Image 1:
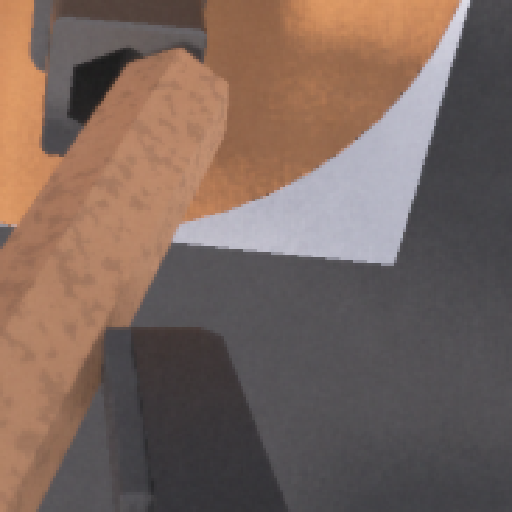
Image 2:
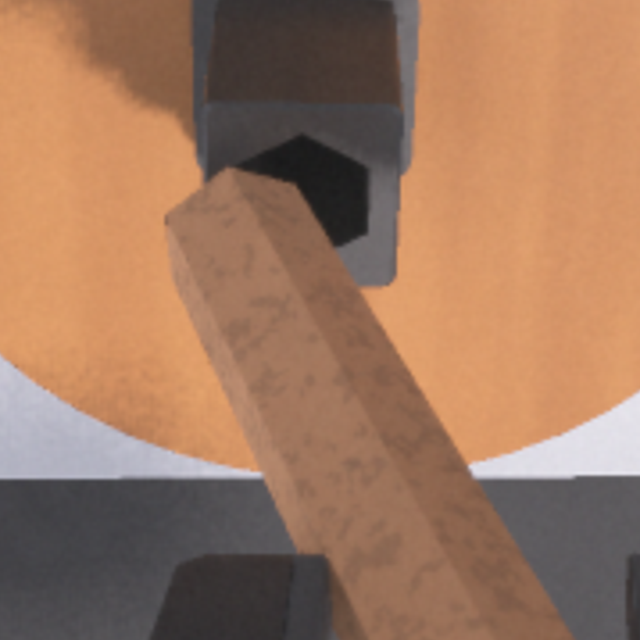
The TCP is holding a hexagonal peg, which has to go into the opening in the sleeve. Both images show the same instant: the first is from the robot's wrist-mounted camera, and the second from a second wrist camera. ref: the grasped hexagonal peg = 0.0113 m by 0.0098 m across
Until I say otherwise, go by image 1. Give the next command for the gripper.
Tilt the hexagonal peg's rear end 19 degrees to the right and 4 degrees away from the viewer, pivoting on its leading end. Roll it 4 degrees clockwise, as seen from its rear end. Move the hexagonal peg 5.2 mm to the left and 0.7 mm away from the viewer. Then slide it straight in.
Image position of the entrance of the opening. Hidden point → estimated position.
[121, 96]
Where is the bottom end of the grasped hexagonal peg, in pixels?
[176, 99]
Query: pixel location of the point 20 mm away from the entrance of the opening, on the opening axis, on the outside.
[125, 230]
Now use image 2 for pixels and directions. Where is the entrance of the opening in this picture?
[301, 200]
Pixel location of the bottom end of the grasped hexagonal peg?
[233, 231]
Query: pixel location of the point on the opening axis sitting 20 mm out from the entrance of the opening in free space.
[297, 369]
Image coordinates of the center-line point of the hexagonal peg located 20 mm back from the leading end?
[323, 399]
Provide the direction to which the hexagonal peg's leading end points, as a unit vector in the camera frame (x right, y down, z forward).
[-0.40, -0.48, 0.78]
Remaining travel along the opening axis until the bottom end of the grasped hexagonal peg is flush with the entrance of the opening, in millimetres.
1.9 mm
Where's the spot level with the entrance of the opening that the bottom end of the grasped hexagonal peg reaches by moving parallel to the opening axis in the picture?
[234, 217]
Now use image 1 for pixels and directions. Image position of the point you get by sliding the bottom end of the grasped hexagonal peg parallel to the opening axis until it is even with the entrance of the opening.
[175, 88]
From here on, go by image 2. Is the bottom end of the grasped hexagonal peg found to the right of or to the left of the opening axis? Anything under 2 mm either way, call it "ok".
left
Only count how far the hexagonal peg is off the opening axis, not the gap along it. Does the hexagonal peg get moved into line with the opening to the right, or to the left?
right
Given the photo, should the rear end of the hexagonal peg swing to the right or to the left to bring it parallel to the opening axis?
left
